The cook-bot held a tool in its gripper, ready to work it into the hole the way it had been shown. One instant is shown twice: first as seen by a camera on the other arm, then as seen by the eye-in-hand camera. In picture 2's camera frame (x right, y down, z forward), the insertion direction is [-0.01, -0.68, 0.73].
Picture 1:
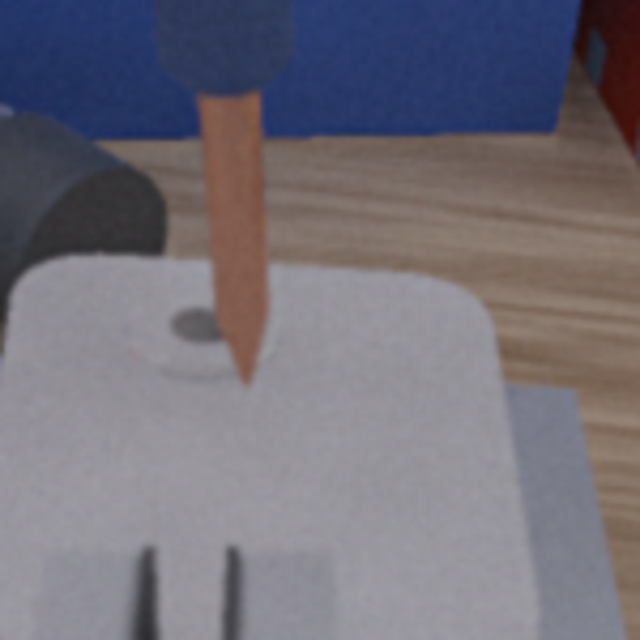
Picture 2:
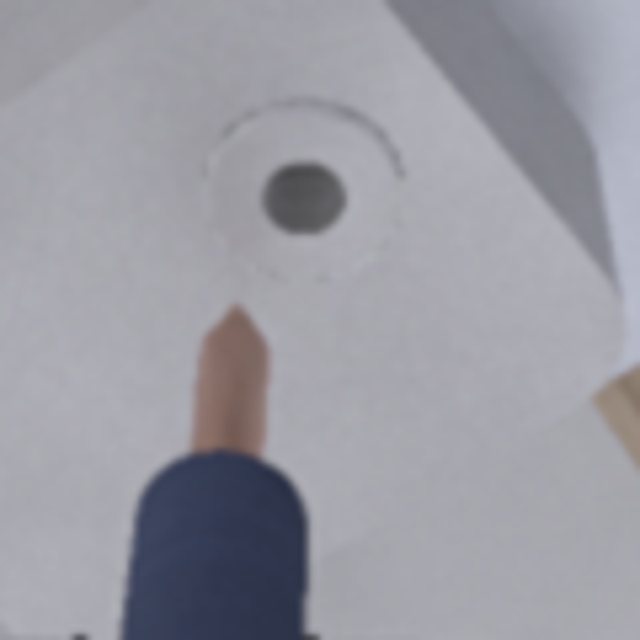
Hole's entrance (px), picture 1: (201, 325)
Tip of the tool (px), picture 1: (246, 384)
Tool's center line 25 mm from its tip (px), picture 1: (227, 77)
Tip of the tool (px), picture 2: (237, 307)
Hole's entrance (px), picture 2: (304, 199)
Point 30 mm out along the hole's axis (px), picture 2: (307, 507)
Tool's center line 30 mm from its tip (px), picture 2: (219, 558)
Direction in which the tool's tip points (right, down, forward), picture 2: [0.00, -0.57, 0.82]
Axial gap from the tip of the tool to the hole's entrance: 0.2 mm
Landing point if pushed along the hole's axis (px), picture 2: (237, 305)
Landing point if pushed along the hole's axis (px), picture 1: (246, 386)

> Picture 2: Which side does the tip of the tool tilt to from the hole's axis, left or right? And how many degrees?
Right, 1 degree

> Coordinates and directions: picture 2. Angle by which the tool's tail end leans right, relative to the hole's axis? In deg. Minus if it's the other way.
-1

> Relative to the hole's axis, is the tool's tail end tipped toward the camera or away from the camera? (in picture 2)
Toward

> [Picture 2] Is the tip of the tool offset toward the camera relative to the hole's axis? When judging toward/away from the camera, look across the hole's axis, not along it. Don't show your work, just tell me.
No
